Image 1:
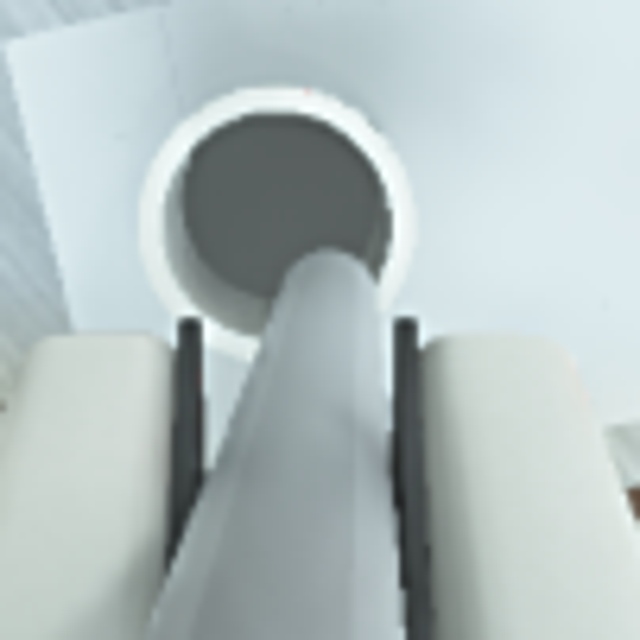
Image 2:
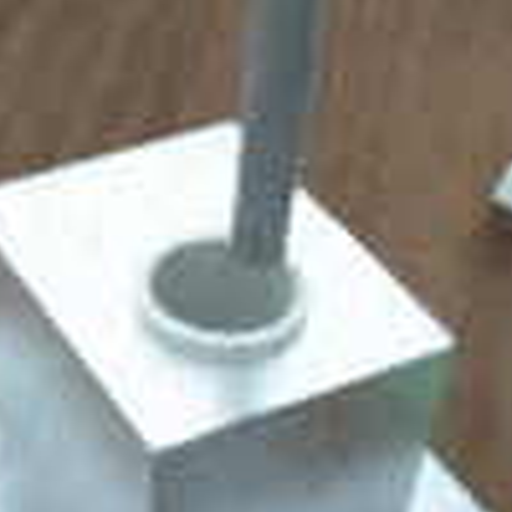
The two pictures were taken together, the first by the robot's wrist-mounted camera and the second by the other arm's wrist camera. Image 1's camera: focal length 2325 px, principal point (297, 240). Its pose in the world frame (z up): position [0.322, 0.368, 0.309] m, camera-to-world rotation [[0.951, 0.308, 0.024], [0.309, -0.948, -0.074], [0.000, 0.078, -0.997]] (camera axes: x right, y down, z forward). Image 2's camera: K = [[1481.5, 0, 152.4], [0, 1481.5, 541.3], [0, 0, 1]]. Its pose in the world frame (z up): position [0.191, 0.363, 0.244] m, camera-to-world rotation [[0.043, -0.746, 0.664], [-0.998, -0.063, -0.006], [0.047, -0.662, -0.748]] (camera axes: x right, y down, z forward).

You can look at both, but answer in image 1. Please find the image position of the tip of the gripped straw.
(329, 298)

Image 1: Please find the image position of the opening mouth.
(276, 225)

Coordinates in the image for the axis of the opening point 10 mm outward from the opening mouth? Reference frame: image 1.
(275, 236)

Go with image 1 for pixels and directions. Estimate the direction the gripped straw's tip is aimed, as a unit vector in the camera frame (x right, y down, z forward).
[0.03, -0.07, 1.00]

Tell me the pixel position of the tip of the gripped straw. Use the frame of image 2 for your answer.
(257, 247)

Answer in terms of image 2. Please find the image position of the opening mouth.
(223, 285)

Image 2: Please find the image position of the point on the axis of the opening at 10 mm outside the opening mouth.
(230, 211)

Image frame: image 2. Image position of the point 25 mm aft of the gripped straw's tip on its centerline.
(281, 53)

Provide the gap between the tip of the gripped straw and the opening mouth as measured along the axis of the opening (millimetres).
1.5 mm

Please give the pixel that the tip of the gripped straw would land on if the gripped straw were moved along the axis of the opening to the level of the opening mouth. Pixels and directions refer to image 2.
(256, 258)

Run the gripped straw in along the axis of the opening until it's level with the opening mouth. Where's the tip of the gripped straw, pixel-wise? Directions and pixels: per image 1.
(328, 296)

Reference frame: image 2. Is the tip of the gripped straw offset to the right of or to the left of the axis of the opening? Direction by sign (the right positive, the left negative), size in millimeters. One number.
3.4

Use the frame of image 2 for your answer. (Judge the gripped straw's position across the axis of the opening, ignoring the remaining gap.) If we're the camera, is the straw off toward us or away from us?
away from us

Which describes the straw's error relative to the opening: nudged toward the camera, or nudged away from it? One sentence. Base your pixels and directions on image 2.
It's nudged away from the camera.

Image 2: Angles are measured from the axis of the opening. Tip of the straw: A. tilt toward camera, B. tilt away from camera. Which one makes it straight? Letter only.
A

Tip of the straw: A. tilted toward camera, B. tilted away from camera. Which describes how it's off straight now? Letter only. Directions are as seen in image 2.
B

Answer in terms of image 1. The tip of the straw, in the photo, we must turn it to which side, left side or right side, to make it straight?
left
